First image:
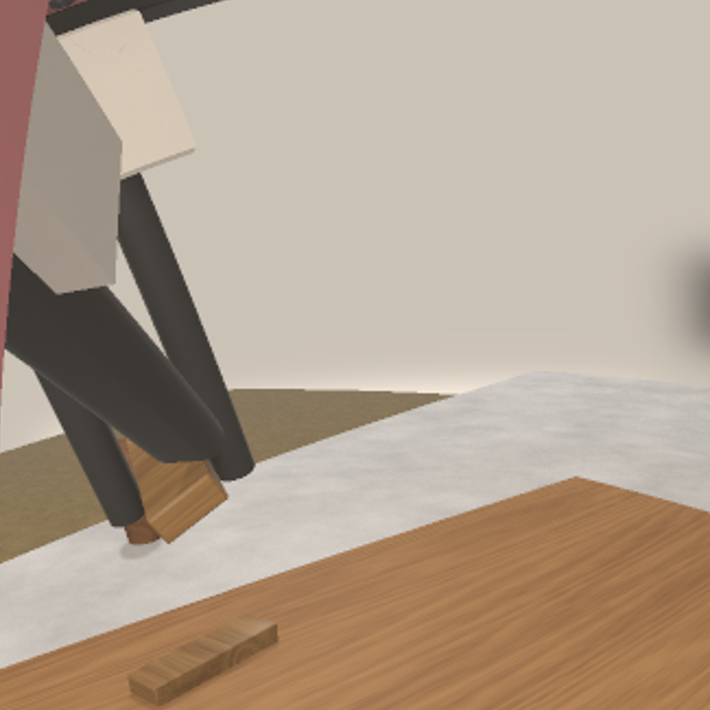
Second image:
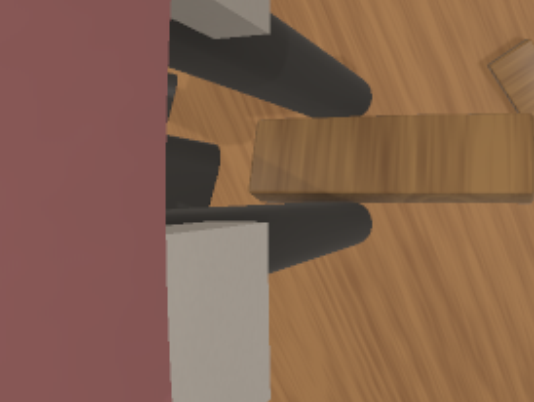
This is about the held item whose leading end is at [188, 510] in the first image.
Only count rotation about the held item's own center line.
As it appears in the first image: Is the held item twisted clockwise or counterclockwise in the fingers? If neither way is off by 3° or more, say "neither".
counterclockwise
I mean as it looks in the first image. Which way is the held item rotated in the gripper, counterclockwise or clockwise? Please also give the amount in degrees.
counterclockwise, 17.0°
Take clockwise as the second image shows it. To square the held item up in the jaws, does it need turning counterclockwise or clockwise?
counterclockwise
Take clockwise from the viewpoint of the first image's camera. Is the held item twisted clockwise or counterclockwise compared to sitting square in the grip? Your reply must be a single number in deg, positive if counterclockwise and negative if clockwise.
17.0
